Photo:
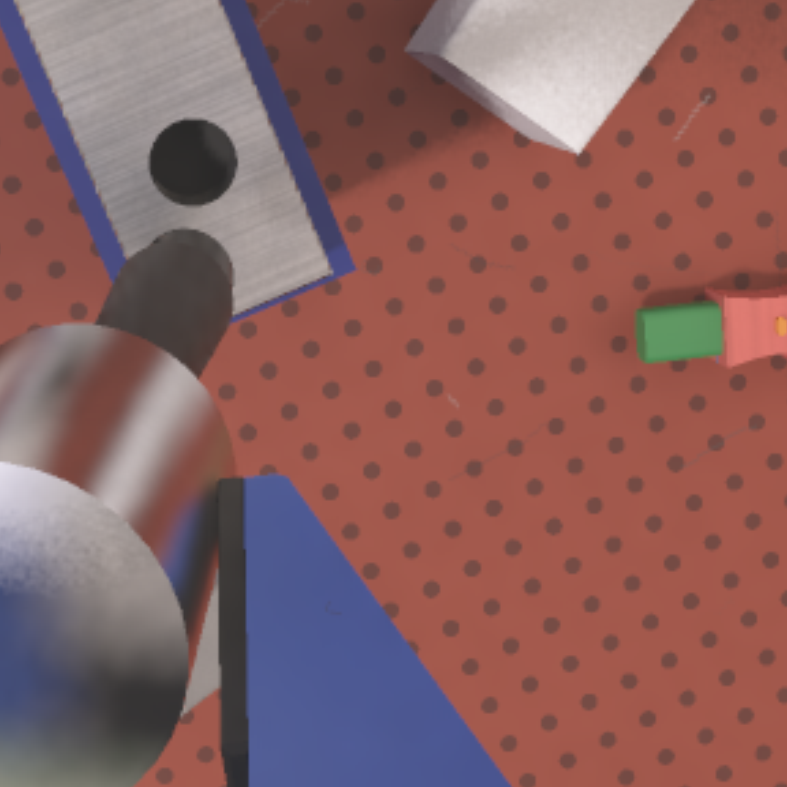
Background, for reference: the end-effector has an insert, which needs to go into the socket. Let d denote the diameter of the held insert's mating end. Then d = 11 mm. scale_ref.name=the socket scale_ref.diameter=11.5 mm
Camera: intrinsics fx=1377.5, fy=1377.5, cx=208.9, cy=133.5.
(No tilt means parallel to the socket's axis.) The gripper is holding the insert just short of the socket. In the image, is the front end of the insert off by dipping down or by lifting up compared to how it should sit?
up

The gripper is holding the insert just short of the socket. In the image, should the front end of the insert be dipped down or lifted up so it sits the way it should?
down

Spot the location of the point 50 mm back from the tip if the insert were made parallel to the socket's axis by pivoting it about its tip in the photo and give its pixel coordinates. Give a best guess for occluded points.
(221, 397)

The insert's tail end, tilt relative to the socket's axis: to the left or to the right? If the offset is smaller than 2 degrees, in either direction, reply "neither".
left

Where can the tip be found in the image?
(186, 274)

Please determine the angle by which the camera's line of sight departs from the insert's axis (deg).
18 degrees

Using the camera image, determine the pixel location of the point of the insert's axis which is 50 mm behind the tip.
(97, 446)

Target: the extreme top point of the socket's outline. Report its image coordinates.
(193, 118)

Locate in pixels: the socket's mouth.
(193, 162)

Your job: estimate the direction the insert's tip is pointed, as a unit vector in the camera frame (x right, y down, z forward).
[0.13, -0.17, 0.98]

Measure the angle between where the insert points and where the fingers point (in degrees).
17 degrees

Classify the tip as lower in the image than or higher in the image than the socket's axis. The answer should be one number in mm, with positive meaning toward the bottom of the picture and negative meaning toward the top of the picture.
10

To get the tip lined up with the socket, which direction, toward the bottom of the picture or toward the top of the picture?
up

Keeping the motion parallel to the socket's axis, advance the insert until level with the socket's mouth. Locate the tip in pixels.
(177, 242)
